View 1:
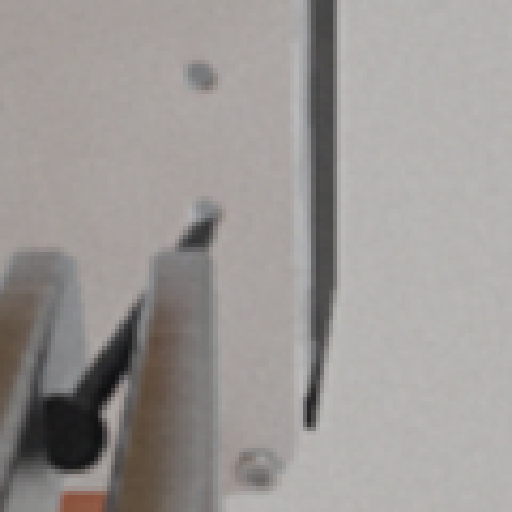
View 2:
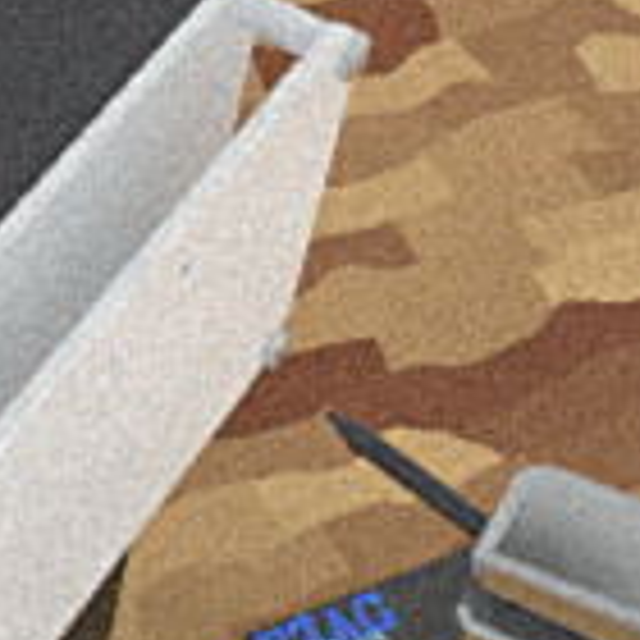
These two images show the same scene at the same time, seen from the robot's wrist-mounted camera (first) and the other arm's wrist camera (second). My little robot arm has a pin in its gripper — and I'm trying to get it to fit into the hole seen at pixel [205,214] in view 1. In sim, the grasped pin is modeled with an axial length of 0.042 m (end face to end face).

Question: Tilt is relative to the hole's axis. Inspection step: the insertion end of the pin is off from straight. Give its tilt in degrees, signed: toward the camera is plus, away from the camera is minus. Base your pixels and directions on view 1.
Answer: -2°
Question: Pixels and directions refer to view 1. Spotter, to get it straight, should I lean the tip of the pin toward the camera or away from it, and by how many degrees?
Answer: Toward the camera, 2°
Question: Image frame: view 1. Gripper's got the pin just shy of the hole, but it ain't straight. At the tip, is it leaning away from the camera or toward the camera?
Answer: Away
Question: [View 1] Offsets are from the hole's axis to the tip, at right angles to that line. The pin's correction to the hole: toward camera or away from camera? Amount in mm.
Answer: Away from camera, 13 mm.
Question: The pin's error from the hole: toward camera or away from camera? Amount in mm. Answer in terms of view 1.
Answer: Toward camera, 13 mm.
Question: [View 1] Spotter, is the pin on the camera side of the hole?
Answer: Yes
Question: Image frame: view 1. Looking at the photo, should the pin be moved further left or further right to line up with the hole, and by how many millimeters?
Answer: Further left, 1 mm
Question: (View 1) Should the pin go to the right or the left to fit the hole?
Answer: It should go to the left.
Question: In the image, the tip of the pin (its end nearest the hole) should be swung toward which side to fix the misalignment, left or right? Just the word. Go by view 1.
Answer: left
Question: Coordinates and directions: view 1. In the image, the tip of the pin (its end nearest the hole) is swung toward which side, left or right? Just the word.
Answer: right
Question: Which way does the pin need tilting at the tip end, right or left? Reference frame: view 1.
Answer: Left
